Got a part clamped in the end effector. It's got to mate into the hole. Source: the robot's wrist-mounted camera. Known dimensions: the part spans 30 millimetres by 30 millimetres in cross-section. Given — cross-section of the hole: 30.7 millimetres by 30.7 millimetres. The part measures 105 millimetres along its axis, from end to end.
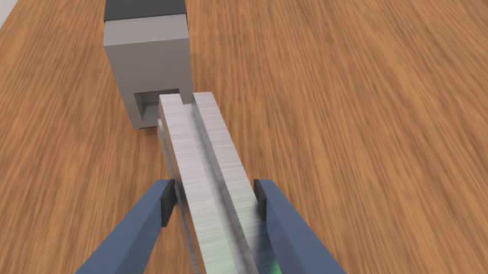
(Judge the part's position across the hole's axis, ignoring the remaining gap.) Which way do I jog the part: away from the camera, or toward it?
away
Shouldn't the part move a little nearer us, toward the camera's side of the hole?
No
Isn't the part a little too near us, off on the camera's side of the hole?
Yes
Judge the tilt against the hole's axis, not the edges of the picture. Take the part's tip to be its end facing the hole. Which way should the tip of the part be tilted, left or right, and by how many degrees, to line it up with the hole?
Right, 8 degrees
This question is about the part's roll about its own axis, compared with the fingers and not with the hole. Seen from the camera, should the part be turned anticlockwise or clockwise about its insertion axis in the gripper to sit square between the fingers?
Anticlockwise
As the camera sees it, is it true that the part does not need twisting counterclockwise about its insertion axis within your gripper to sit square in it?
No
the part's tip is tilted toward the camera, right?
no
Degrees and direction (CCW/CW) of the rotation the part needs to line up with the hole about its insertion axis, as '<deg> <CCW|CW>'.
12 CCW
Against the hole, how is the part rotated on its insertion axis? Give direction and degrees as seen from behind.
Clockwise 12°
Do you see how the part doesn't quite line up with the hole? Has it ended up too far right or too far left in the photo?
It's ended up too far right.
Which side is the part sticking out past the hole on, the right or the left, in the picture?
right
